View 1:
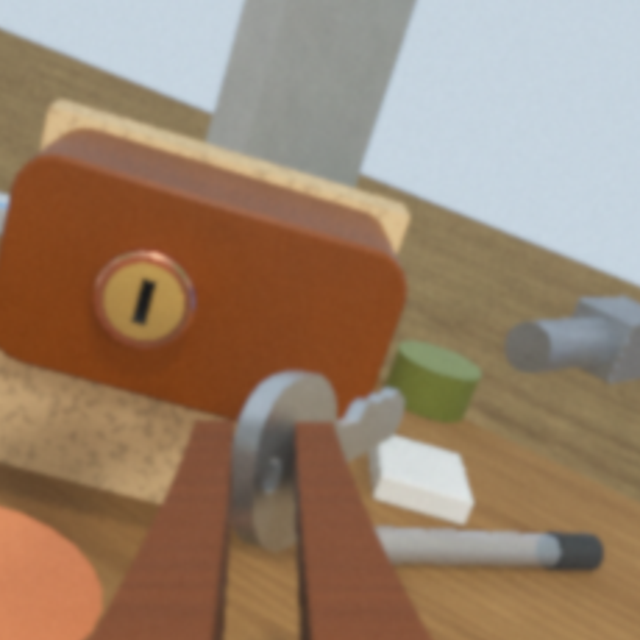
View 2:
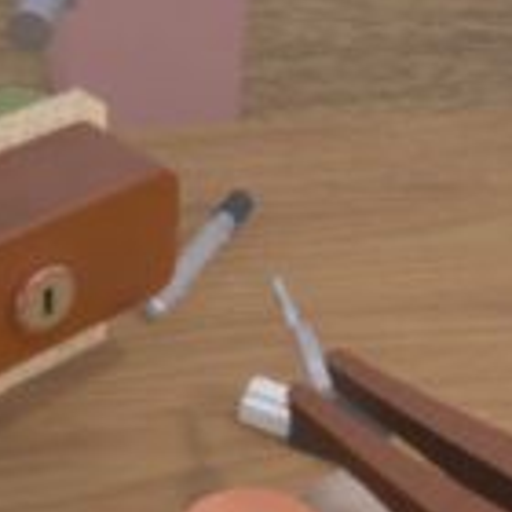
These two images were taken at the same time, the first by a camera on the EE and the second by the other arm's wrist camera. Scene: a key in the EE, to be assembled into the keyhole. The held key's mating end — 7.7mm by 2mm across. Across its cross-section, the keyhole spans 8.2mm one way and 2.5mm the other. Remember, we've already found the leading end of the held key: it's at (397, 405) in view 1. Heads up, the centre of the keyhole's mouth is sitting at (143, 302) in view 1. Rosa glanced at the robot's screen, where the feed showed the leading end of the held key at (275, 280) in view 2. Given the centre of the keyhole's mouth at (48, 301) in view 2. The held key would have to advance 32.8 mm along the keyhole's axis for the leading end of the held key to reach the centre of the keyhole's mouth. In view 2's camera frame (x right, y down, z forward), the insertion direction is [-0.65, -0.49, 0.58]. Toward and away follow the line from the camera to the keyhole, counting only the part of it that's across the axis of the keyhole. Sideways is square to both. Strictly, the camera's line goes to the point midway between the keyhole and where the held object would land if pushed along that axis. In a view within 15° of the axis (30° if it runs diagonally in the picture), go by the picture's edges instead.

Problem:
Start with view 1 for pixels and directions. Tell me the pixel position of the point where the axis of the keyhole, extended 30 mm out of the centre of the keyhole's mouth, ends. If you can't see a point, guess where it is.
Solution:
(120, 363)
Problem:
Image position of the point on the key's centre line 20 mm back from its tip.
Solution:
(336, 435)
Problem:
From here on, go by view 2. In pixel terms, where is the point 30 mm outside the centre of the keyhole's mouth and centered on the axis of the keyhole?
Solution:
(132, 367)
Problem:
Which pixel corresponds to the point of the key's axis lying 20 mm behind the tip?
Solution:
(298, 334)
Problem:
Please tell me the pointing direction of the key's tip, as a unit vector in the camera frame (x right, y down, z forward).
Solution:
[-0.16, -0.62, 0.77]
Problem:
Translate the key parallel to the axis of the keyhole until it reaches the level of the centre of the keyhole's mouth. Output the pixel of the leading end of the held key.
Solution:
(179, 218)
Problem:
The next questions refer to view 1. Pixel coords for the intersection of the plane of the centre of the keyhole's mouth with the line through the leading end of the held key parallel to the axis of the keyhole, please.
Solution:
(376, 332)
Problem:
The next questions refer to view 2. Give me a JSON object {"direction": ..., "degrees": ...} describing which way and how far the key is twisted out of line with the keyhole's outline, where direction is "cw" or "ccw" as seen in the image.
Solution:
{"direction": "ccw", "degrees": 16}
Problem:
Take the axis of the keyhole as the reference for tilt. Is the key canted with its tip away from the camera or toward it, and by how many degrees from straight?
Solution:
Tip away from the camera, 22°
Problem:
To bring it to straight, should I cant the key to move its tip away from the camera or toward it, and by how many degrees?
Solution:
Tip toward the camera, 22°
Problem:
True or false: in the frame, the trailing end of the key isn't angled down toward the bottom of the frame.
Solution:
False
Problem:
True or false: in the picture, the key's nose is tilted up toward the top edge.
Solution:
True
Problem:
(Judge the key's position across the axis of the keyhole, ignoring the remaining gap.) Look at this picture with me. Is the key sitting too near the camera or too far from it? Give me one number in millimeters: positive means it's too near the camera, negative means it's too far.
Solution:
-22.1 mm
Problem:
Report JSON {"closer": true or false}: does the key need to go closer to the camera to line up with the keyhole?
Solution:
{"closer": true}
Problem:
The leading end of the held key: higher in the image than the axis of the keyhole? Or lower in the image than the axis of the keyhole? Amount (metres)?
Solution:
higher, 0.0341 m
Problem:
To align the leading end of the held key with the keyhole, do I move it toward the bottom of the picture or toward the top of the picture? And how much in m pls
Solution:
down, 0.0341 m
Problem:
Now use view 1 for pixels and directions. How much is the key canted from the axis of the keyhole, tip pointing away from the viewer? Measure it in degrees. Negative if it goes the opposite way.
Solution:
+9
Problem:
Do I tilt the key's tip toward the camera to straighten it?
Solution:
Yes.
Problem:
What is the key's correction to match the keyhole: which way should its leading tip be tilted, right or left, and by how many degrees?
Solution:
Left, 30 degrees
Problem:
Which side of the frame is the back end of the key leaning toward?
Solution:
Left
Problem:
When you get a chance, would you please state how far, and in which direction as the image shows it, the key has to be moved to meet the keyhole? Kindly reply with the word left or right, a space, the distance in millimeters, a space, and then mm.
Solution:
left 40.4 mm
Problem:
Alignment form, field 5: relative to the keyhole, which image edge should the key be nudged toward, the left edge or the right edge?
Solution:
Left edge
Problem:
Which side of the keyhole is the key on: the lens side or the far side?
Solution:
the far side
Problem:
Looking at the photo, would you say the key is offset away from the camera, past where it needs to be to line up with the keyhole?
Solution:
Yes
